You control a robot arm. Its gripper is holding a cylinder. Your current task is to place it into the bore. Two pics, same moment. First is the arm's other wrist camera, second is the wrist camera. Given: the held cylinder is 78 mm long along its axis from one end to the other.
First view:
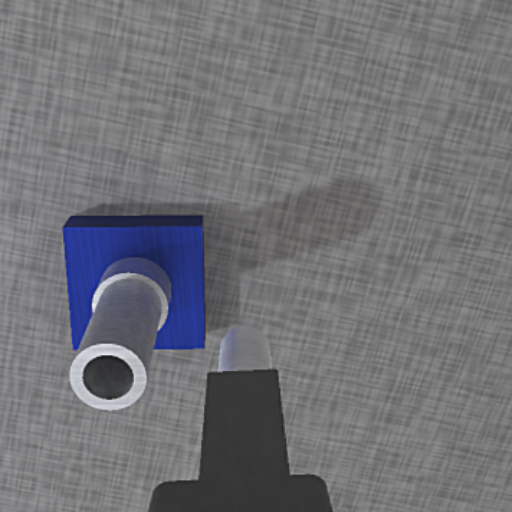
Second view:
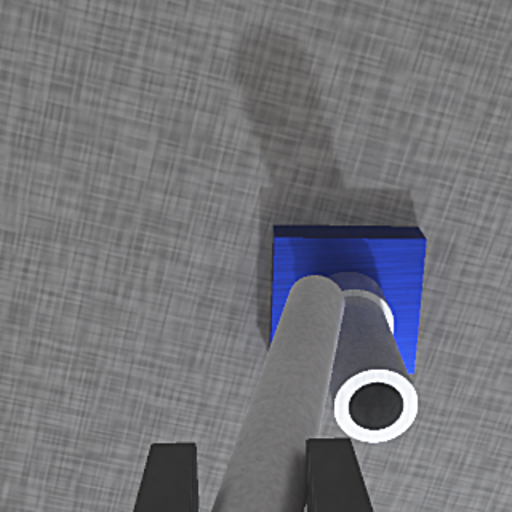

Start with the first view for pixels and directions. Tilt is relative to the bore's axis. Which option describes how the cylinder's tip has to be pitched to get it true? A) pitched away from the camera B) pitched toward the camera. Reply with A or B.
B
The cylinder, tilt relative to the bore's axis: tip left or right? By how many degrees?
Right, 3°
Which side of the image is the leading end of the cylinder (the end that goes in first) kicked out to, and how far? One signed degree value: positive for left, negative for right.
-3°
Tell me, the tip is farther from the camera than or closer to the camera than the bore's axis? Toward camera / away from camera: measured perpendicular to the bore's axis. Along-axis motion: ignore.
Closer
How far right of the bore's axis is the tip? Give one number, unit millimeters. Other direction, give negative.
+33.4
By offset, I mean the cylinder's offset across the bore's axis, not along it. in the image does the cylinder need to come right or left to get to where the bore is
left
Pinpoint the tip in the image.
(245, 349)
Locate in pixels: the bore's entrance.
(108, 377)
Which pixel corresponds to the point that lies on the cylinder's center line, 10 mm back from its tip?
(245, 364)
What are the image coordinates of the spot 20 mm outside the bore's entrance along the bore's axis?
(92, 425)
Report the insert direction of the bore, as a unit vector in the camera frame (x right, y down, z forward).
[-0.02, -0.28, 0.96]
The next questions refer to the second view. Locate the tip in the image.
(316, 301)
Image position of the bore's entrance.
(376, 406)
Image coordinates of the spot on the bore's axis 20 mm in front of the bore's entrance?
(392, 460)
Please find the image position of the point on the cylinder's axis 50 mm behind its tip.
(273, 456)
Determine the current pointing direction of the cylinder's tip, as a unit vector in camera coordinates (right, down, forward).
[0.20, -0.28, 0.94]
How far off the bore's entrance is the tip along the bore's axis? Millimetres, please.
16.5 mm
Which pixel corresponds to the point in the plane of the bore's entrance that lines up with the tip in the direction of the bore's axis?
(309, 268)
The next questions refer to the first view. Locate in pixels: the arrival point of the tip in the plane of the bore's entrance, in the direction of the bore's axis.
(244, 316)
